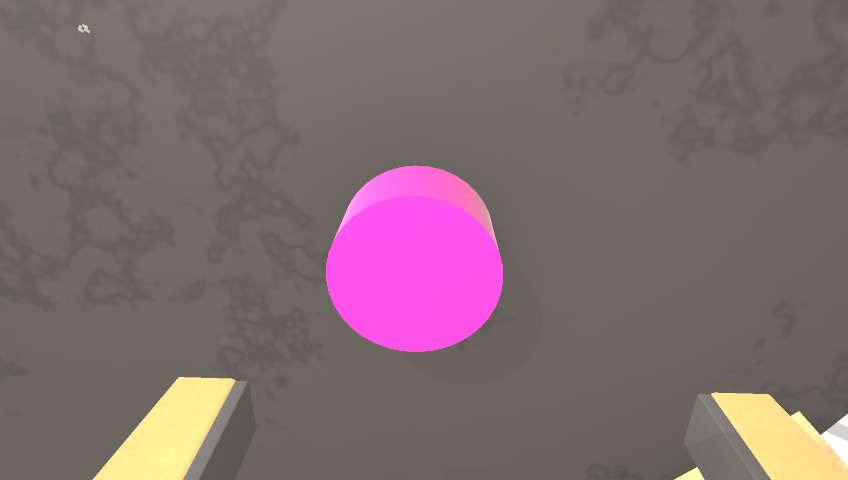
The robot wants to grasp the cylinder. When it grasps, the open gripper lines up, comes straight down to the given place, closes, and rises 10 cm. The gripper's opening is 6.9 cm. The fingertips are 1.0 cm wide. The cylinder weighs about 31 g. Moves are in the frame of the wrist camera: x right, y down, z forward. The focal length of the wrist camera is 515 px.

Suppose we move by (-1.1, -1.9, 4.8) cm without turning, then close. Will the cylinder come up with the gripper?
Yes

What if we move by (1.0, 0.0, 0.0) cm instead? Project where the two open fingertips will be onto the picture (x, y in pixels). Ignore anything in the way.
(316, 404) and (752, 417)

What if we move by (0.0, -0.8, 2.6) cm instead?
(294, 327) and (624, 336)

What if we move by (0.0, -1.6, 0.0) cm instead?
(253, 307) and (688, 318)

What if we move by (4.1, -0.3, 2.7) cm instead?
(488, 347) and (816, 356)
